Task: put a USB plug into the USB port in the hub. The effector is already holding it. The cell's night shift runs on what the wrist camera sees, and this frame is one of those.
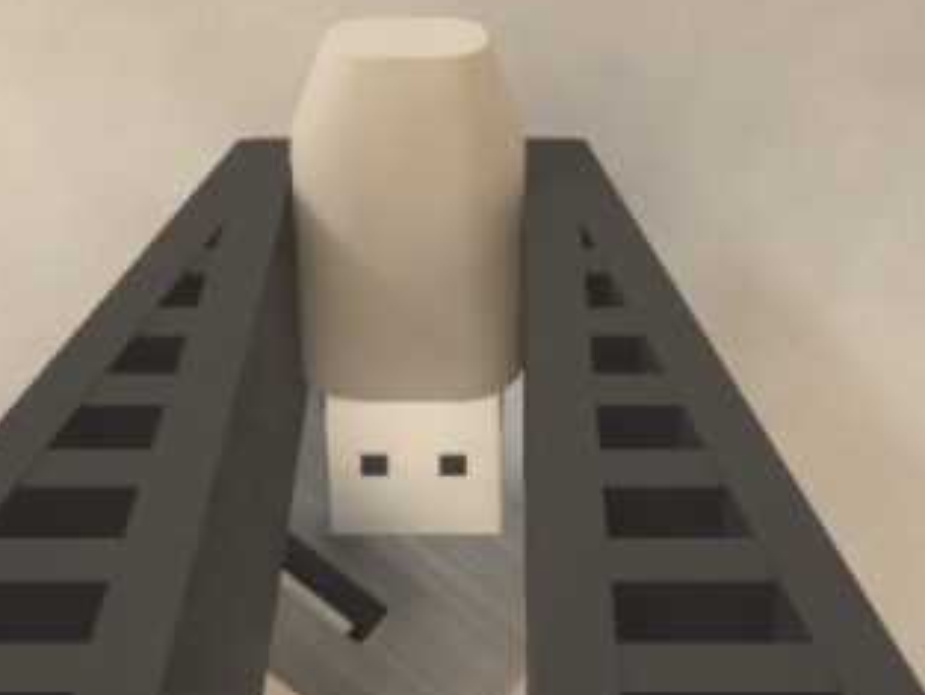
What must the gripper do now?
Swing the USB plug's rear end 29° to the right, pivoting on its tip. Roll it 24° clockwise, as seen from its rear end. Move the USB plug 4.5 mm to the left and 7.5 mm nearer to the camera. Then push it straight in.
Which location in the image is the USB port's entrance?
[303, 571]
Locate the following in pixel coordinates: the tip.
[416, 518]
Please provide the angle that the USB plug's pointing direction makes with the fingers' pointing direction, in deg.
90
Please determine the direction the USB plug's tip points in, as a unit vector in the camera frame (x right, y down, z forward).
[0.00, 0.89, 0.45]
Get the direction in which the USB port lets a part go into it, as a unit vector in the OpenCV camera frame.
[-0.46, 0.72, 0.53]
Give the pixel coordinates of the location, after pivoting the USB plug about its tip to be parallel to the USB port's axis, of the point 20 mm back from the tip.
[552, 313]
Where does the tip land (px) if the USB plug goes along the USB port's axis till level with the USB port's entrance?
[397, 547]
